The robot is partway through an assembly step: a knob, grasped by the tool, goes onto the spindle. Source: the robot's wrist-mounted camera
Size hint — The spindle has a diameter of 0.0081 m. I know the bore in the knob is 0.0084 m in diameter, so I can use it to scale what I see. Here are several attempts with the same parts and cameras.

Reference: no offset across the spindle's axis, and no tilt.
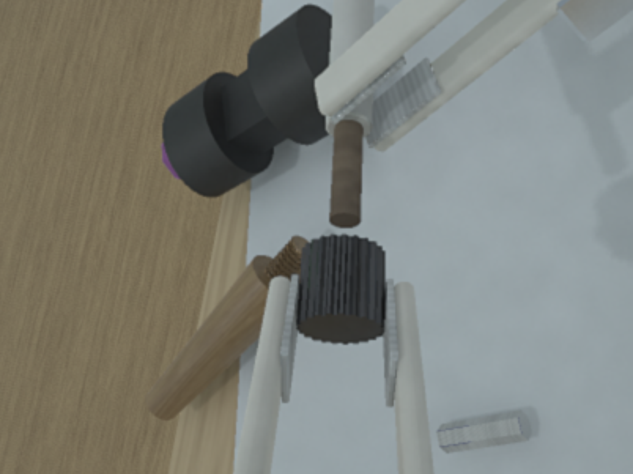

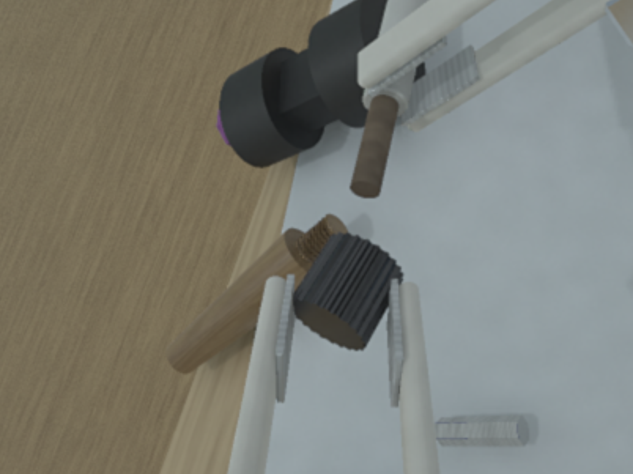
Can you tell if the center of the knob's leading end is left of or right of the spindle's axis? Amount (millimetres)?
4.0 mm right

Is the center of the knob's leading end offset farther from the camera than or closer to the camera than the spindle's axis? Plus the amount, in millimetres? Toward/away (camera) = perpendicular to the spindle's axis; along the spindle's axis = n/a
0.7 mm farther
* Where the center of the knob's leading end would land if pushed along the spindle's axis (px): (379, 194)
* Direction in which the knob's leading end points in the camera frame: [0.48, -0.74, 0.46]

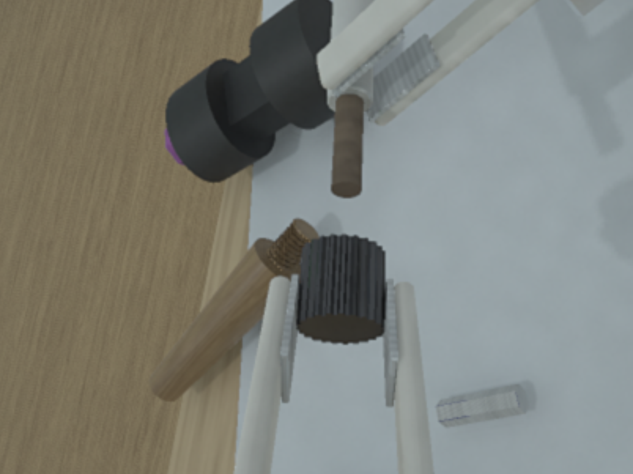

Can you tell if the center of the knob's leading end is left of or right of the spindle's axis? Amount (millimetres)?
0.0 mm

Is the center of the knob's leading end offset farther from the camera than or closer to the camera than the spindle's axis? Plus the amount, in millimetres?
0.0 mm
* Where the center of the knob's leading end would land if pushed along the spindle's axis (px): (346, 190)
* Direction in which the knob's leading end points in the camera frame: [0.03, -0.86, 0.52]

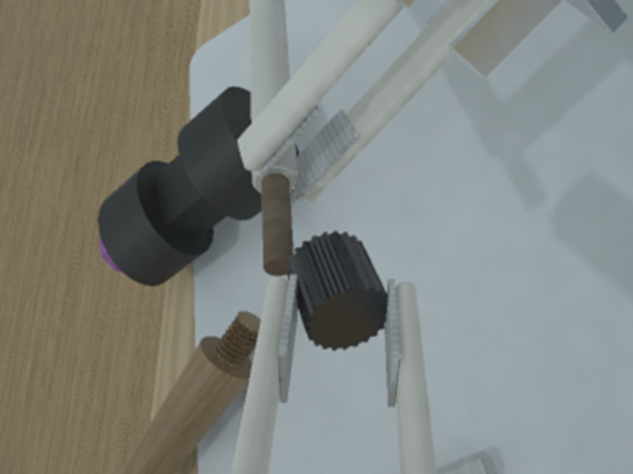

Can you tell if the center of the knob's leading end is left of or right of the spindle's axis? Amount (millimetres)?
12.0 mm right

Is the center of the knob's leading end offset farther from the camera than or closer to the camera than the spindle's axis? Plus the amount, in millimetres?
5.0 mm closer
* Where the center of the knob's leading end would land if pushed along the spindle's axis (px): (325, 252)
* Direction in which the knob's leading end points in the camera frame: [-0.29, -0.59, 0.75]

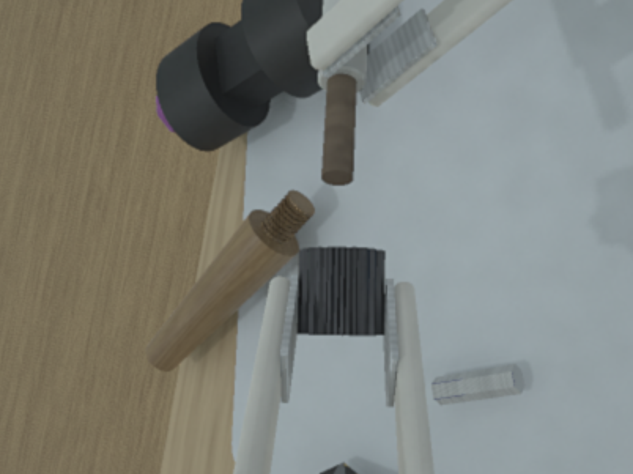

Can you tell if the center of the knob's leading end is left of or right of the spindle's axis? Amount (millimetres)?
2.0 mm right

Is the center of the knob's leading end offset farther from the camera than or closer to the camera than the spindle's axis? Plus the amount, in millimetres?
2.6 mm farther
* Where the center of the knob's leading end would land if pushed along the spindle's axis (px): (345, 183)
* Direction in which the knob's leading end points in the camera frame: [0.01, -0.98, 0.18]

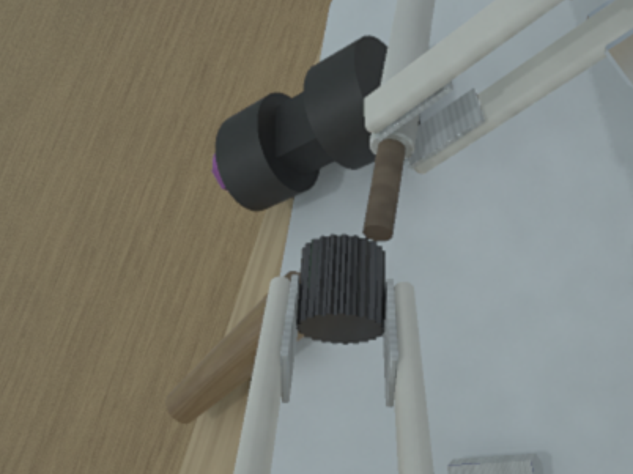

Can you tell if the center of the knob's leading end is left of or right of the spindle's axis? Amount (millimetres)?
7.5 mm left

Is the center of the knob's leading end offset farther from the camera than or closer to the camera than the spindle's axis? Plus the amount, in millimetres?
5.2 mm closer
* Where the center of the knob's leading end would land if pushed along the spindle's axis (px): (350, 217)
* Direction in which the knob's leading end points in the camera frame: [0.03, -0.86, 0.52]
